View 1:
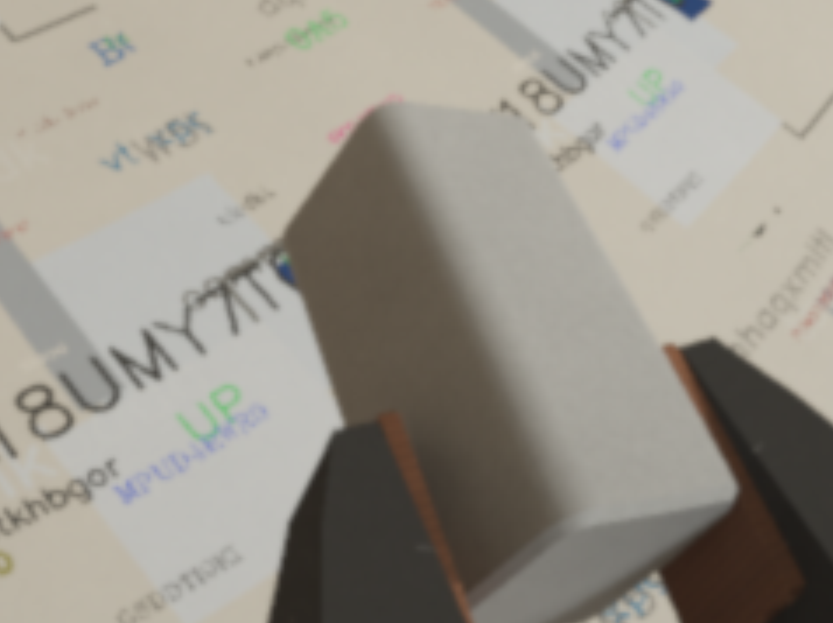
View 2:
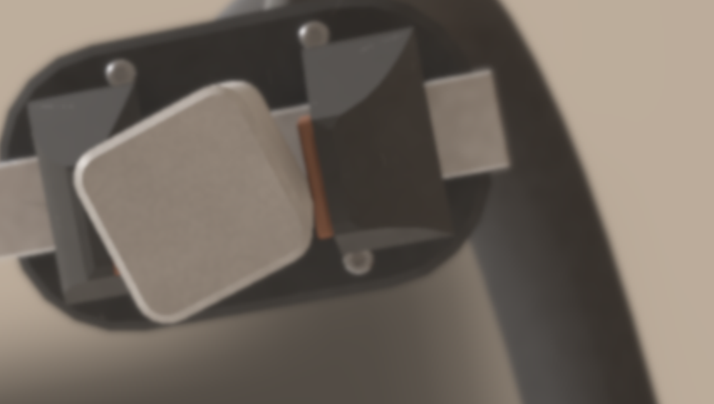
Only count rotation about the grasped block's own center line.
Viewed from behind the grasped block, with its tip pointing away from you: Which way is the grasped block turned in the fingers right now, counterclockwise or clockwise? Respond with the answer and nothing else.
Clockwise
